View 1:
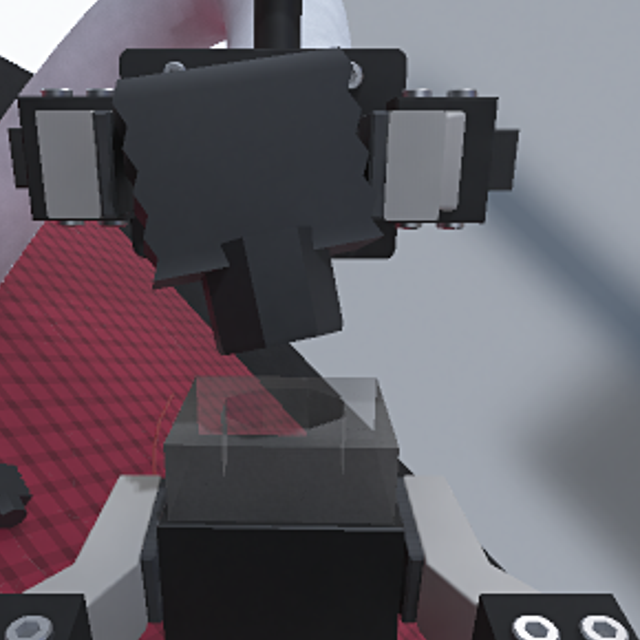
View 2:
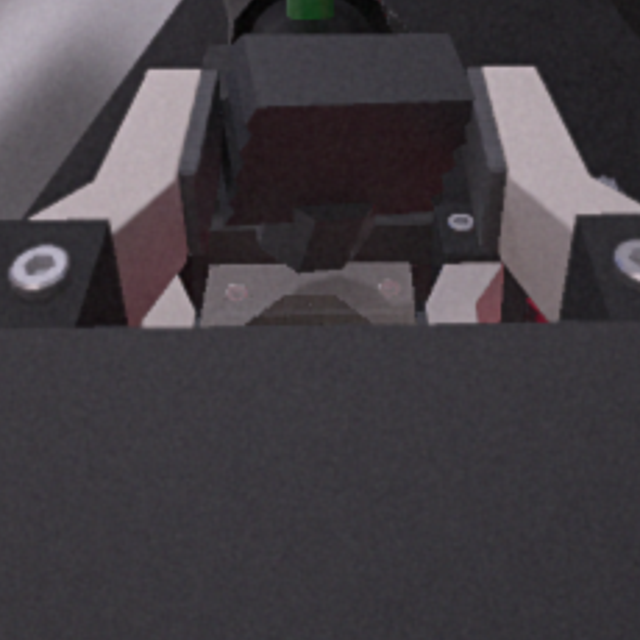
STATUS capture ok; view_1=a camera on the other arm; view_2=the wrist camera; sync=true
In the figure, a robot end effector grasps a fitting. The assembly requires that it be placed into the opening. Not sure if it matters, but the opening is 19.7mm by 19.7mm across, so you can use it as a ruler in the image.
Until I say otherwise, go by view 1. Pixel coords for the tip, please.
[280, 343]
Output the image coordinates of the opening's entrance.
[283, 407]
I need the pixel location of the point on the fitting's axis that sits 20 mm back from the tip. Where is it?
[250, 198]
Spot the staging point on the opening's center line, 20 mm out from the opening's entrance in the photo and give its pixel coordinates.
[284, 283]
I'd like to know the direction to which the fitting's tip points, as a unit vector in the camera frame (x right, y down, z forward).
[0.20, 0.97, 0.16]
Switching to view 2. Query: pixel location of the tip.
[309, 224]
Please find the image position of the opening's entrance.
[307, 344]
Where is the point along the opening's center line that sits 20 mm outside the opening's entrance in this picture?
[303, 246]
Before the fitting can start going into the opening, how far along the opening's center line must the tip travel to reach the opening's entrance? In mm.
13.6 mm
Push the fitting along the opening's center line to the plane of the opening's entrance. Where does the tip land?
[311, 287]
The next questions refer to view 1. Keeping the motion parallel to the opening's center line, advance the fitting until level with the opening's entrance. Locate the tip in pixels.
[279, 432]
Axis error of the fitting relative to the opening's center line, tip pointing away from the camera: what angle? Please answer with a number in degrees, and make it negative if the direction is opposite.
-13
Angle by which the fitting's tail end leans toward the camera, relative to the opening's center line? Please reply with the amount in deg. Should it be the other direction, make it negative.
-13
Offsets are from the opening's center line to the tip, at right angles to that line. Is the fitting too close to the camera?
Yes.
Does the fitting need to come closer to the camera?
No.
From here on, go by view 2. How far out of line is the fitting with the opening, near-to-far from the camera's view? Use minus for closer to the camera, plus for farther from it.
+11.4 mm
